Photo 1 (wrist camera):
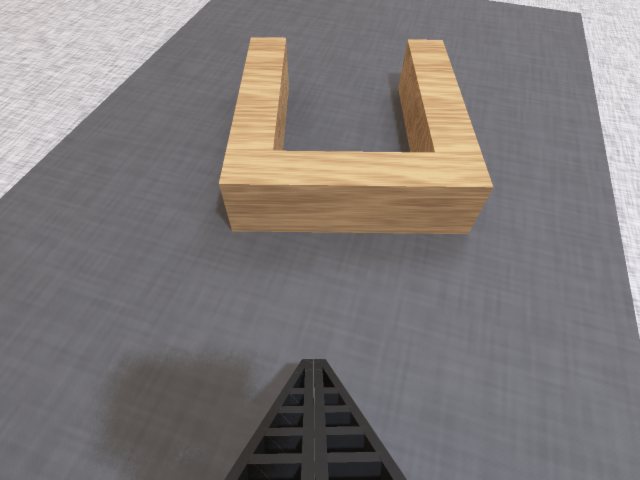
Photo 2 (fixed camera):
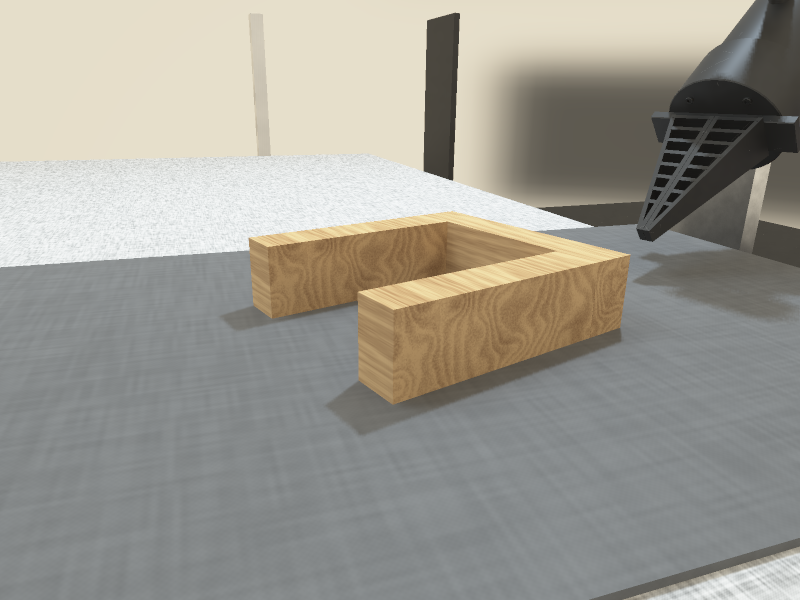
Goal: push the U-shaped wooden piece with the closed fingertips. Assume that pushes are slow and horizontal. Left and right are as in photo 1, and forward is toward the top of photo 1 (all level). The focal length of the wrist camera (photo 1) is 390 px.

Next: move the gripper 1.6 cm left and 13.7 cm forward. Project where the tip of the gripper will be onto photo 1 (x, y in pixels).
[286, 119]

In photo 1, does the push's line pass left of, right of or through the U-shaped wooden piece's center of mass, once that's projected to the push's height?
Left of it

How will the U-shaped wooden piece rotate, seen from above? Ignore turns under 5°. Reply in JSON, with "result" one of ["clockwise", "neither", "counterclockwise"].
{"result": "clockwise"}

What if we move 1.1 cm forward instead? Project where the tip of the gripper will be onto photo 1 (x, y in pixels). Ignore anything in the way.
[314, 341]

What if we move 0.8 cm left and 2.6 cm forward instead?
[294, 301]

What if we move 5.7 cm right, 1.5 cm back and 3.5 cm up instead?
[540, 388]
